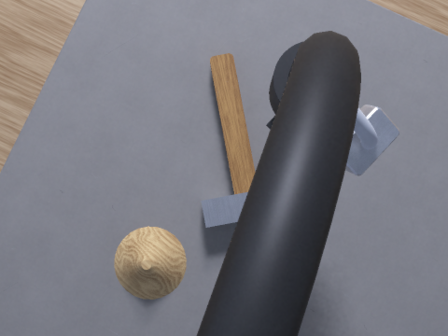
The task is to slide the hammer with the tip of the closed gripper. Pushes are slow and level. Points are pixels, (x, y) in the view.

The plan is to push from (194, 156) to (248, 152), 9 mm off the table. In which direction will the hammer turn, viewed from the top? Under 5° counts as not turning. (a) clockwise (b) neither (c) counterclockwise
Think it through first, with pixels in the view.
In the view, it goes mostly right.
The center of mass is at (244, 199).
The push's line passes above the center of mass.
Pushing right, above the center of mass, turns it clockwise.
Answer: a
